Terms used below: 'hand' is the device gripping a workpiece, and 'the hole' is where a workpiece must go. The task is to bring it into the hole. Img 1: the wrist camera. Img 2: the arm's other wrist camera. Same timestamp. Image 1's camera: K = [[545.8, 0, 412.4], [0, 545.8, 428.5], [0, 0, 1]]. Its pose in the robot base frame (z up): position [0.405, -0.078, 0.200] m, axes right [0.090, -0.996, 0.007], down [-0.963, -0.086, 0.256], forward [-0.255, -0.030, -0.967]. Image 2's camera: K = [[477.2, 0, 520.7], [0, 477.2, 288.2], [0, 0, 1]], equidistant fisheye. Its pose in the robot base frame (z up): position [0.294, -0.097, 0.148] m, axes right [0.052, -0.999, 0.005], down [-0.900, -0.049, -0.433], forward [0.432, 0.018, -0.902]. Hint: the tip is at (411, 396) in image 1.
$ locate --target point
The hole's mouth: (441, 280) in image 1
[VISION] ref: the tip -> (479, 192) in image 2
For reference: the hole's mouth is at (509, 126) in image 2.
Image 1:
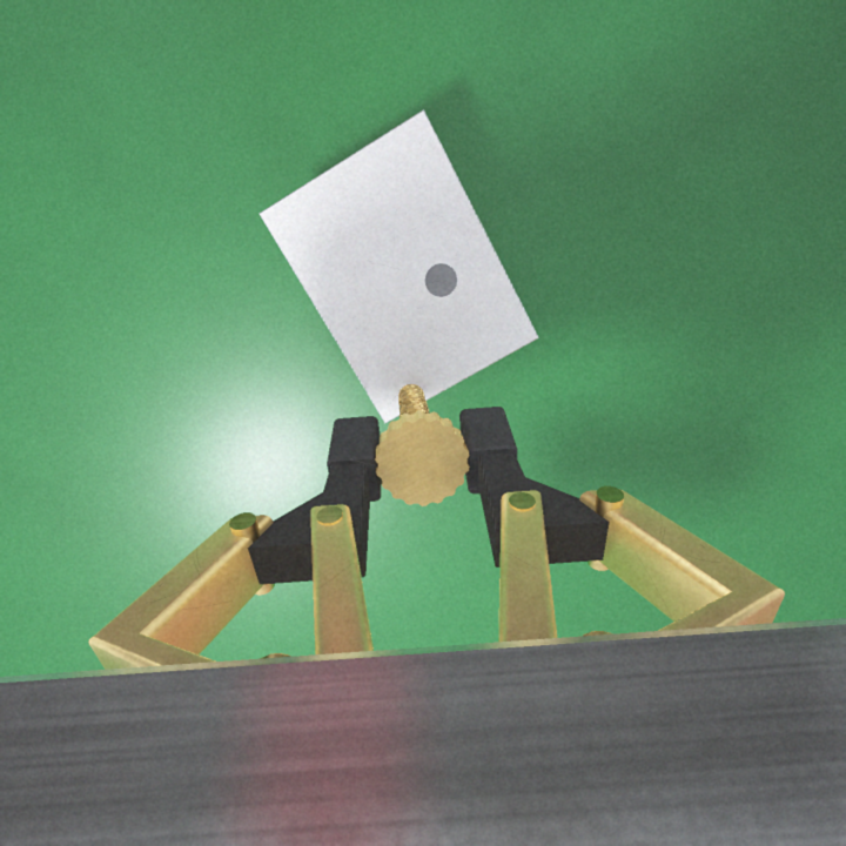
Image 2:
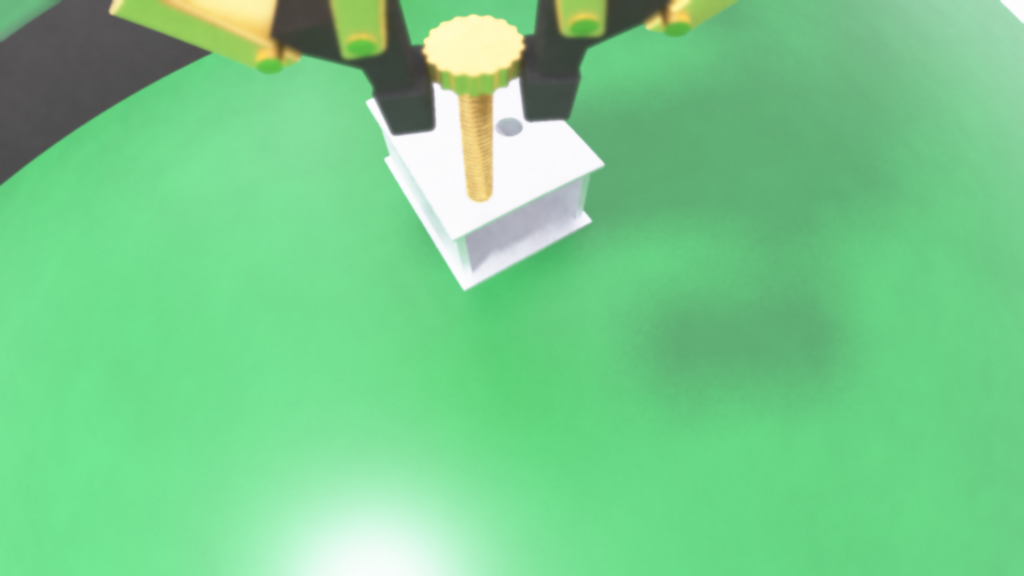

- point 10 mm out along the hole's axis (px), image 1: (443, 280)
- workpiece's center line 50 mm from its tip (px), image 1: (421, 459)
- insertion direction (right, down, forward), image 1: [-0.01, -0.26, 0.97]
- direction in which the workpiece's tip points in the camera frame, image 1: [-0.05, -0.32, 0.95]
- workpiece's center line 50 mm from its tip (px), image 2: (473, 52)
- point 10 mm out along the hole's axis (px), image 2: (508, 104)
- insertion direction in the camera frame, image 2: [0.00, 0.43, 0.90]
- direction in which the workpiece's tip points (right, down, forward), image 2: [-0.05, 0.38, 0.93]
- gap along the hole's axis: 7.6 mm
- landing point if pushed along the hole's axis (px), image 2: (481, 208)
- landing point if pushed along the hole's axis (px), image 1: (411, 391)

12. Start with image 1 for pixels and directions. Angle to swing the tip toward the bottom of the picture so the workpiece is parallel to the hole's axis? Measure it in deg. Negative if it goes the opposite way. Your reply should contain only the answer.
3.7

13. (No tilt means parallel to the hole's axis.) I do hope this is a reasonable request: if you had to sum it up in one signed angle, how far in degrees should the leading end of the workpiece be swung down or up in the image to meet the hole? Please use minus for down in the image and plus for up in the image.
-3.7°

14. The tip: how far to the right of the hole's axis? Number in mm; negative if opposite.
-8.8

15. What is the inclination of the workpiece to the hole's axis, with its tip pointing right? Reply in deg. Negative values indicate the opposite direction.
-2.3

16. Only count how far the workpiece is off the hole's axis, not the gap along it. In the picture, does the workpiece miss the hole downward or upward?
It misses downward in the picture.
